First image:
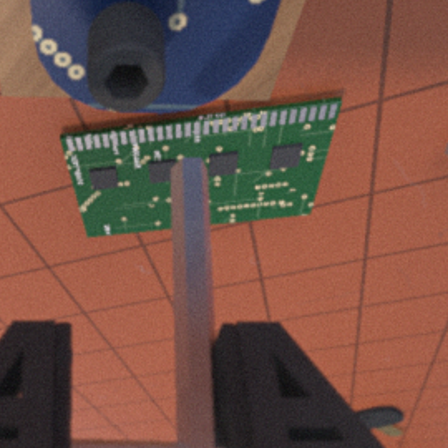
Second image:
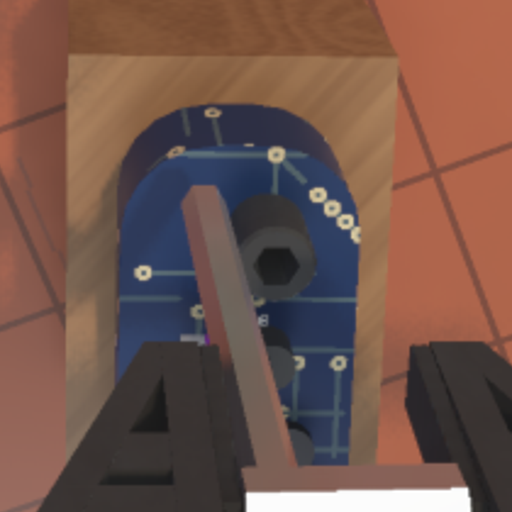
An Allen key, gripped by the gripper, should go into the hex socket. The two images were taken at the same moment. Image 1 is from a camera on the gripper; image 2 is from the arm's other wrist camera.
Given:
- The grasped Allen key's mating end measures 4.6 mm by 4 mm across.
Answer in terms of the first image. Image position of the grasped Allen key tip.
[188, 167]

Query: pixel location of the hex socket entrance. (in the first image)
[126, 82]

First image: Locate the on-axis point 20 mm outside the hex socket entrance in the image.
[130, 233]

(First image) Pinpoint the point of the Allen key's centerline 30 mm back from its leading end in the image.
[196, 392]

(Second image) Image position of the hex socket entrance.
[276, 266]

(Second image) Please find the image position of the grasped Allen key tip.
[203, 201]

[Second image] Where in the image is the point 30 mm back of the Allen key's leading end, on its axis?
[255, 421]

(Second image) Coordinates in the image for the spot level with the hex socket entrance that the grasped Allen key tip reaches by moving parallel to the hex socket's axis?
[199, 184]

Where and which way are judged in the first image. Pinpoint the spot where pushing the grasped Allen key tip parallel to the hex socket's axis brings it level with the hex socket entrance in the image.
[187, 148]

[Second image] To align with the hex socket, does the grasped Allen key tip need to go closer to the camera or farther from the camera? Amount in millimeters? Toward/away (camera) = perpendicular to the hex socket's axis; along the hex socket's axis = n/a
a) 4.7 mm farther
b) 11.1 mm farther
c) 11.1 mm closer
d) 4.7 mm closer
b

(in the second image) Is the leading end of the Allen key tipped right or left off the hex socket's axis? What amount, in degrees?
left, 1.6°

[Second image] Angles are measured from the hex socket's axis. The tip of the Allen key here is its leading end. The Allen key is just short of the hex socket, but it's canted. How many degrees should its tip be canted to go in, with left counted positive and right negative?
-1.6°

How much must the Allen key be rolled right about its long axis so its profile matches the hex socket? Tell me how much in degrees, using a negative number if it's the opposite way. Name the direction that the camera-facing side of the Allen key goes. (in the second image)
0.4

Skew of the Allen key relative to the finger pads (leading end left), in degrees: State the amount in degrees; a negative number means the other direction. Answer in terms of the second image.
1.5

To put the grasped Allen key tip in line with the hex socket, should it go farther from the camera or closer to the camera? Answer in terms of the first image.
closer
